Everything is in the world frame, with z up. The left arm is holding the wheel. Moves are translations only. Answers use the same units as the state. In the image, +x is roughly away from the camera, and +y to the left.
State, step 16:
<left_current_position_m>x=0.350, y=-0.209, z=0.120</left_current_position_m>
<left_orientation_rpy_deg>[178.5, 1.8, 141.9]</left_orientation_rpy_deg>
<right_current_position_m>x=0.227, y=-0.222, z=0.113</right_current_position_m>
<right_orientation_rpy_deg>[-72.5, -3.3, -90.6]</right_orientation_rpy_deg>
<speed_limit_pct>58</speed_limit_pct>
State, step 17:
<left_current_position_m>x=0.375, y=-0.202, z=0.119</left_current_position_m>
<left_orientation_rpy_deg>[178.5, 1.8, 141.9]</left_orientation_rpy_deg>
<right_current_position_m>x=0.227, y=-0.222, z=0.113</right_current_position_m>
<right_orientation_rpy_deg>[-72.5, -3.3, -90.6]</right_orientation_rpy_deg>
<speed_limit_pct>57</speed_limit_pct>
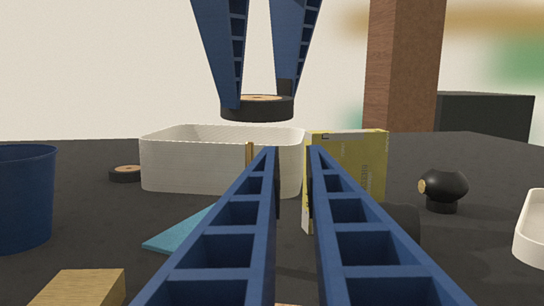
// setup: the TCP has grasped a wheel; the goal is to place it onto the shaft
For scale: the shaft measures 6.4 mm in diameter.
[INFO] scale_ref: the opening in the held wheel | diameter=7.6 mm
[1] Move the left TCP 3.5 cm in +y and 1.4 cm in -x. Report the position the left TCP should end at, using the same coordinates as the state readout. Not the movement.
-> x=0.361, y=-0.167, z=0.119
